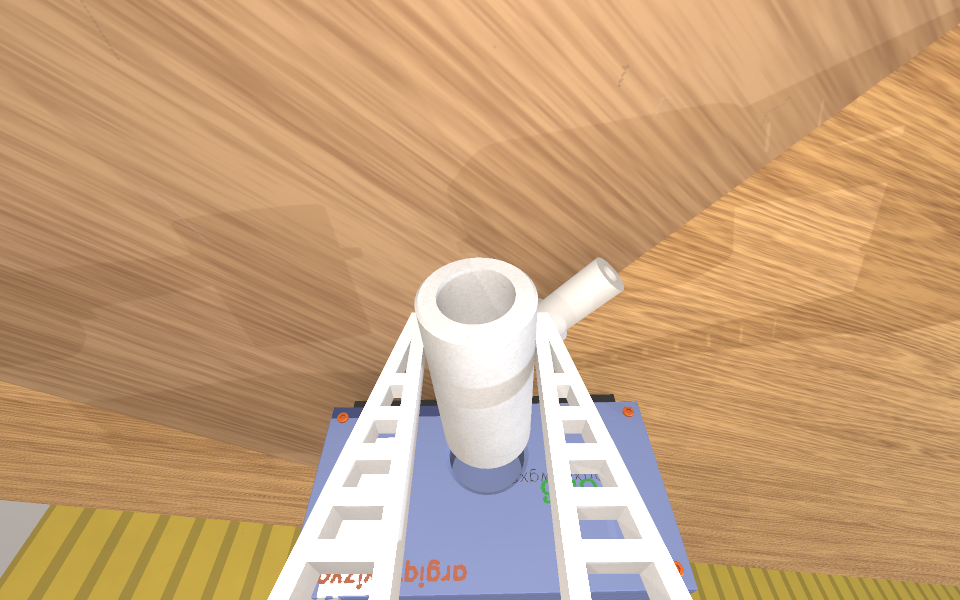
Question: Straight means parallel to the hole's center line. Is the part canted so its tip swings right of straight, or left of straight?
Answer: Right
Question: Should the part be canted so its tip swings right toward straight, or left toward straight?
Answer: Left
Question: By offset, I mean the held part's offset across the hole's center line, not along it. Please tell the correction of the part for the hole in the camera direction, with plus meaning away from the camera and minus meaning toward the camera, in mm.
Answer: +6.2 mm
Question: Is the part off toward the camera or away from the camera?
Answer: toward the camera
